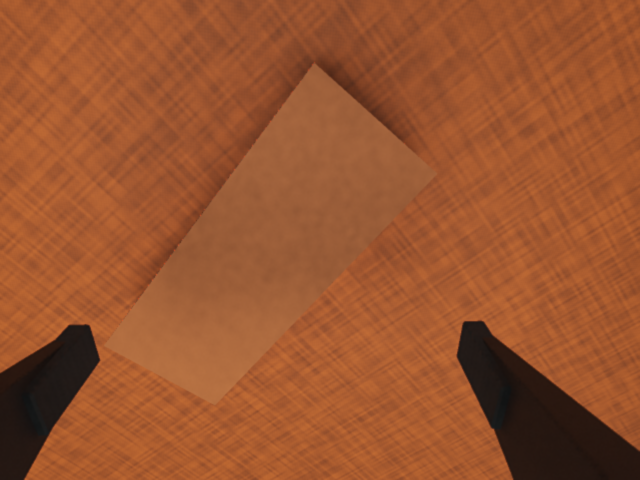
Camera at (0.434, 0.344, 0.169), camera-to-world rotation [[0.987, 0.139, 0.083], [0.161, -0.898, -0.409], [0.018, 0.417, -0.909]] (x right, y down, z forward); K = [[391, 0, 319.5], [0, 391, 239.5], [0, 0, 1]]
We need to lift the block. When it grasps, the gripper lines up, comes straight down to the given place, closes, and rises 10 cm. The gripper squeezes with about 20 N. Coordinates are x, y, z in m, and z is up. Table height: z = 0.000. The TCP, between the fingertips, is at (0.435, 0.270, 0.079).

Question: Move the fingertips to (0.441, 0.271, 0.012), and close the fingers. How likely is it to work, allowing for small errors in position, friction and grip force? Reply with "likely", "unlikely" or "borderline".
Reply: unlikely

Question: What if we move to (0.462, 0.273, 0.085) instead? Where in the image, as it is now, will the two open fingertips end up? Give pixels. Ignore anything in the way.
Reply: (182, 360) and (560, 356)

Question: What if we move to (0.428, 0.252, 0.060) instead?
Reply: (105, 346) and (405, 343)

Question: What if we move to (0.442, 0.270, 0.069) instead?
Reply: (132, 324) and (467, 321)

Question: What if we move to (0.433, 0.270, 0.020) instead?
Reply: (161, 250) and (407, 248)
